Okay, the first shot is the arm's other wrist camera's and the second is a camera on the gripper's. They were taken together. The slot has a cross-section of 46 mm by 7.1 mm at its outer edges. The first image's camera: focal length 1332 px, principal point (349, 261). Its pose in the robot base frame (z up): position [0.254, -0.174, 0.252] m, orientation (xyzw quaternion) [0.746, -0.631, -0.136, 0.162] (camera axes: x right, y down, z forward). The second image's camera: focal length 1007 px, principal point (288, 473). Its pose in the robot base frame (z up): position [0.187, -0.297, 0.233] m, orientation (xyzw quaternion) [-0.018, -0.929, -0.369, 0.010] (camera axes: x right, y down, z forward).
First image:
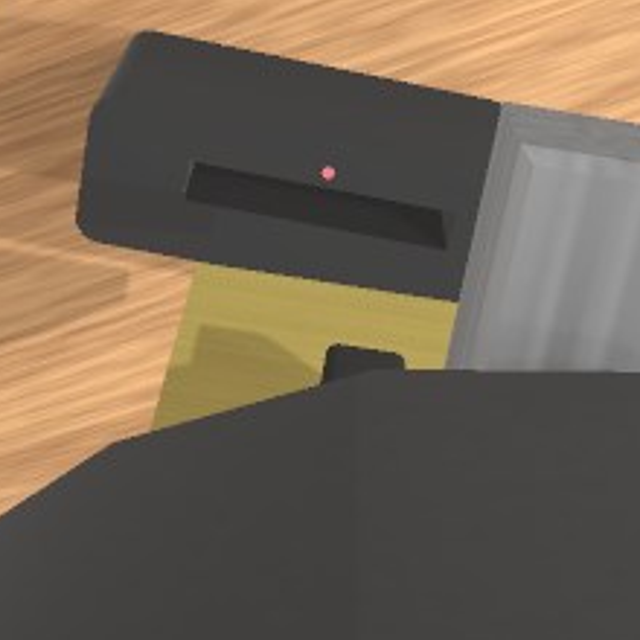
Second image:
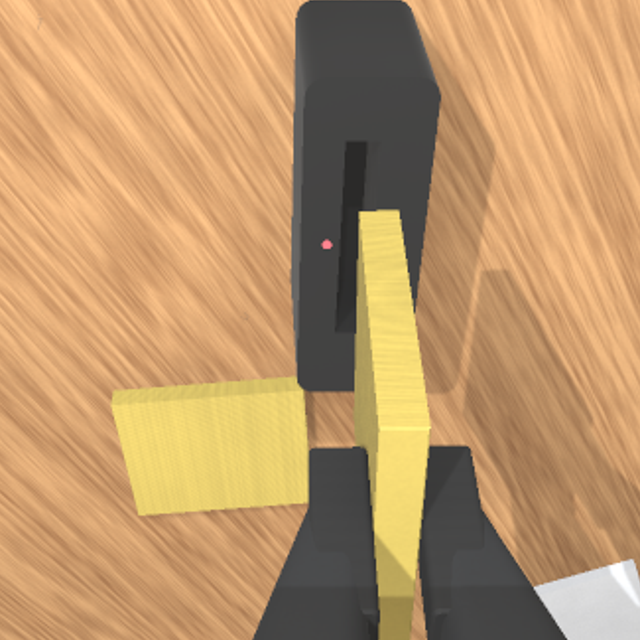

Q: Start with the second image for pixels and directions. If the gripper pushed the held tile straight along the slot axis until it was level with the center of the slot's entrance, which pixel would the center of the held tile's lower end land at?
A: (358, 222)

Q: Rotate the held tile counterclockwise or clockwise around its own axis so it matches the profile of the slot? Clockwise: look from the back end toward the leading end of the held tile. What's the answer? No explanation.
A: clockwise

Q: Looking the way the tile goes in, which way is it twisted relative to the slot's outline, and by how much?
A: Counterclockwise, 2°

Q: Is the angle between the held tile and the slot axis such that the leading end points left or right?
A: right

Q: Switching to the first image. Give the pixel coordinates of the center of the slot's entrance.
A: (320, 206)

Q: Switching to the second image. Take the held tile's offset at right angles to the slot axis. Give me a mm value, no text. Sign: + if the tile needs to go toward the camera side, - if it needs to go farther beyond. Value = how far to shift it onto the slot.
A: -4.9

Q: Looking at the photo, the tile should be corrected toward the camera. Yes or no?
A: No

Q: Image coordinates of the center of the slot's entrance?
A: (356, 244)

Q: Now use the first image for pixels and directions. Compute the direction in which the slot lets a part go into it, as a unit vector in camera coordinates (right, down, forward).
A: [0.00, -0.41, 0.91]

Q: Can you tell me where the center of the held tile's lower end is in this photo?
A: (349, 307)

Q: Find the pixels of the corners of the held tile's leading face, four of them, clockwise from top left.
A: (196, 261), (508, 310), (498, 351), (191, 303)

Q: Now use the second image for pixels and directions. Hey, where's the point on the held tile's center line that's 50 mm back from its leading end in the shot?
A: (393, 518)

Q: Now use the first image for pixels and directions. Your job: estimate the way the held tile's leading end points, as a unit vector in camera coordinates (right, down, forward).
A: [0.00, -0.38, 0.93]

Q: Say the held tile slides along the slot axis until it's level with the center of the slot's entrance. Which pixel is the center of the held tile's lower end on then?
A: (349, 212)

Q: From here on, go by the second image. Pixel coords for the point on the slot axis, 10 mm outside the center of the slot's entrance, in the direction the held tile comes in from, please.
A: (360, 269)

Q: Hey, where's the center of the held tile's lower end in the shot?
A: (374, 321)

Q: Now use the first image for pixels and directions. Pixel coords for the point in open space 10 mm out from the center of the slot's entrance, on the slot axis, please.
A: (319, 229)
